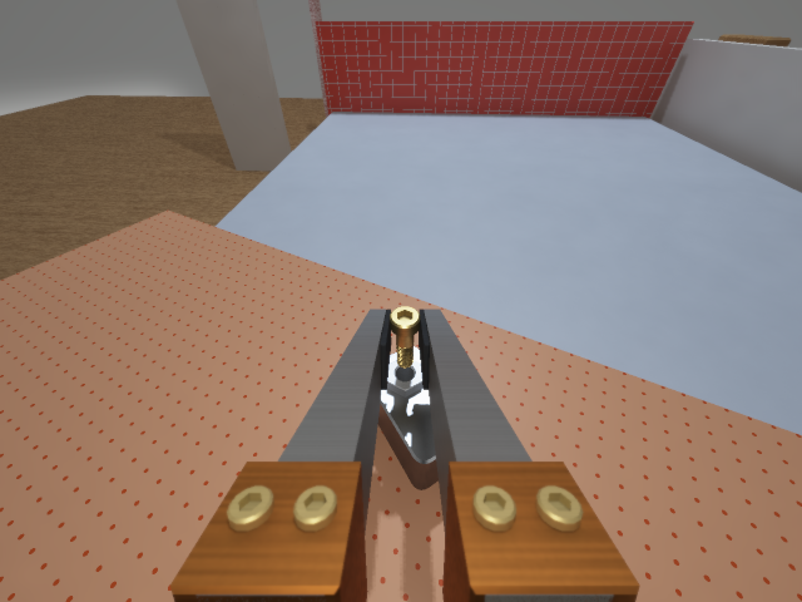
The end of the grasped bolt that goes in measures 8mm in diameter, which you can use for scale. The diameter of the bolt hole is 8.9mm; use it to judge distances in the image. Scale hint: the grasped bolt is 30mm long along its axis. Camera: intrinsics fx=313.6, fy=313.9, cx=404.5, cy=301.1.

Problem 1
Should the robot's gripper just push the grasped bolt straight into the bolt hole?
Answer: Yes. It's lined up and straight, so push it straight in.
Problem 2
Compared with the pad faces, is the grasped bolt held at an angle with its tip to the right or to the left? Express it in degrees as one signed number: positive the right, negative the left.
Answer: 0
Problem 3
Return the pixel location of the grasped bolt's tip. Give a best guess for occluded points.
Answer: (405, 361)
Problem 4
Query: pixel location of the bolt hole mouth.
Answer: (404, 372)
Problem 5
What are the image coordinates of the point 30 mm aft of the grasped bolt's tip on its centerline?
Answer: (405, 315)
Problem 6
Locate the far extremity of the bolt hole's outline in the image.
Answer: (404, 364)
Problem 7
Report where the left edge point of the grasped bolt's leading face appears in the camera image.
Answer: (396, 361)
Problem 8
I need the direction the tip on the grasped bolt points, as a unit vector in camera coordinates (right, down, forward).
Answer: [0.00, 0.74, 0.68]
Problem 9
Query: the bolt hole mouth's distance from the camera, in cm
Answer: 15.6 cm
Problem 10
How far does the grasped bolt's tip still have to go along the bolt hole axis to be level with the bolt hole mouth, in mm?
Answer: 8.6 mm
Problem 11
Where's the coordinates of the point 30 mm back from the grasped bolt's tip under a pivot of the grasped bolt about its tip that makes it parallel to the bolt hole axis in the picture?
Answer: (405, 315)
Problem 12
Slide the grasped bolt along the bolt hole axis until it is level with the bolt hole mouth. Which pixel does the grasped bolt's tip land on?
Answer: (405, 372)
